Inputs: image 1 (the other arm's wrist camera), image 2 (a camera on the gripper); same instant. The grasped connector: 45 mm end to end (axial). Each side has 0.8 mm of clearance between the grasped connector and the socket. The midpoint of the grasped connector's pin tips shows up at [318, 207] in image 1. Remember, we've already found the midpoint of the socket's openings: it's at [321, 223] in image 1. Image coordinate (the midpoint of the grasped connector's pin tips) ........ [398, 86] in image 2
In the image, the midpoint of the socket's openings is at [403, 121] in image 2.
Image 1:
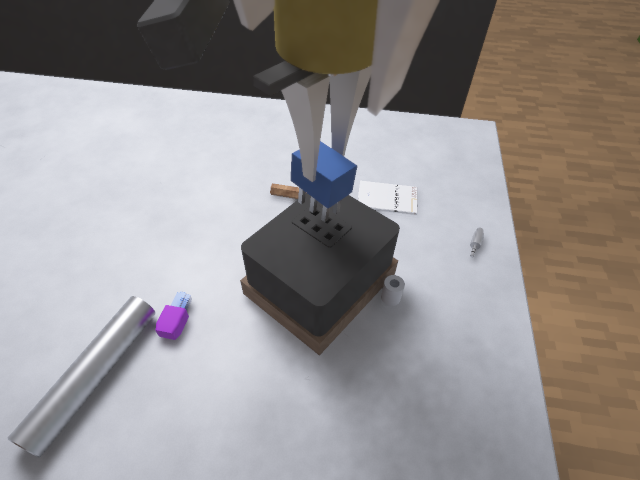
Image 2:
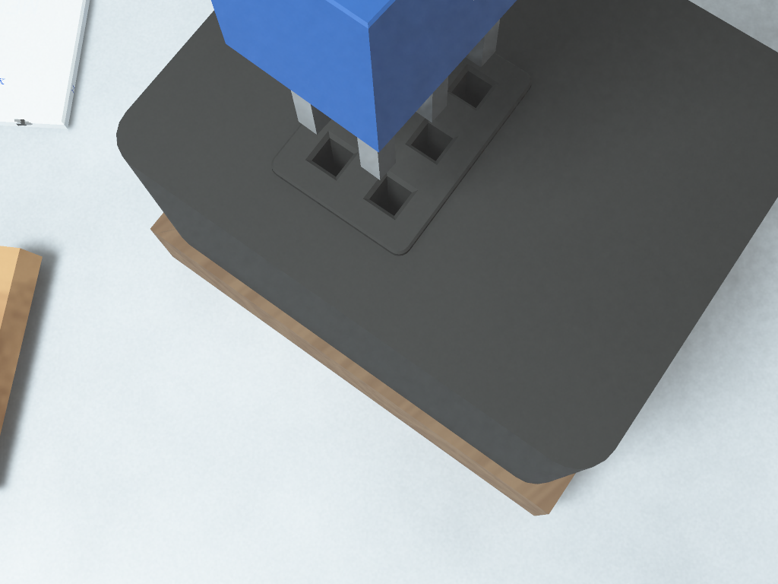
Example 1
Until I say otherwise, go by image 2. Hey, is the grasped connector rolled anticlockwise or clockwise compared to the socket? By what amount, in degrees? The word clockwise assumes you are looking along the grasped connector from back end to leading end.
clockwise, 3 deg
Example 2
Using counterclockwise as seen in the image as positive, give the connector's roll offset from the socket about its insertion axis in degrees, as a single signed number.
-3
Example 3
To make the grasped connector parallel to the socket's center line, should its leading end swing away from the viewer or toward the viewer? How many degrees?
away, 4 deg
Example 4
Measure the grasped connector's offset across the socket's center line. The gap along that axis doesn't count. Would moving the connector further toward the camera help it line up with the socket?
No
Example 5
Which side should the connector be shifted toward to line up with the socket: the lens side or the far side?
the far side
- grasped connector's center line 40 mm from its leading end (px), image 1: [323, 164]
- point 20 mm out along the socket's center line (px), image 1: [322, 205]
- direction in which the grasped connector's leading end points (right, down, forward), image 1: [-0.09, 0.64, 0.76]
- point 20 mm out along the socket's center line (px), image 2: [403, 59]
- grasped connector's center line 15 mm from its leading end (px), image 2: [395, 23]
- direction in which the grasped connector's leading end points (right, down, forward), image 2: [0.03, 0.34, 0.94]
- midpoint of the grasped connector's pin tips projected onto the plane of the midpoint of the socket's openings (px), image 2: [398, 136]
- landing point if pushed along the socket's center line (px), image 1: [318, 222]
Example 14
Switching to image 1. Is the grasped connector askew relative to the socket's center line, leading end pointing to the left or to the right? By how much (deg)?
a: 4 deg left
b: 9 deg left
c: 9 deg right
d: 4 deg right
a
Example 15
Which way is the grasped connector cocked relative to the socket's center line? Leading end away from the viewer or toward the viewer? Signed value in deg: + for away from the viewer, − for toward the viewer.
-1
